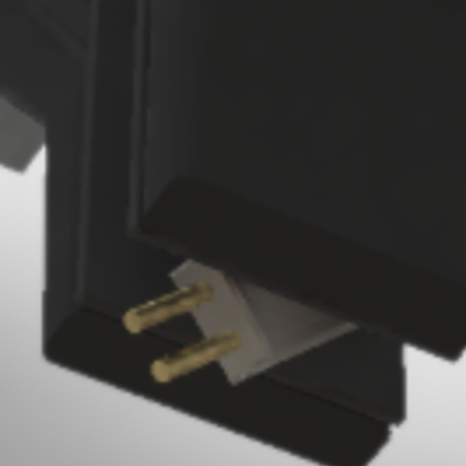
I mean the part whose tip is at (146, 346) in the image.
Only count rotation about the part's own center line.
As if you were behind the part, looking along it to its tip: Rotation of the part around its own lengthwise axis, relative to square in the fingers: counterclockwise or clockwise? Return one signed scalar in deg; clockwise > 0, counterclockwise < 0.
-12.4
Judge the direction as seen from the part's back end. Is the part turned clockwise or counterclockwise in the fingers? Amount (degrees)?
counterclockwise, 12.4°
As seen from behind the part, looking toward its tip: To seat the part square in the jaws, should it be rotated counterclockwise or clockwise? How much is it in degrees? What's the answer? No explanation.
clockwise, 12.4°
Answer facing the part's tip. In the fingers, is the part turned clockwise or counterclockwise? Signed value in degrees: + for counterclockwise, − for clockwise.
-12.4
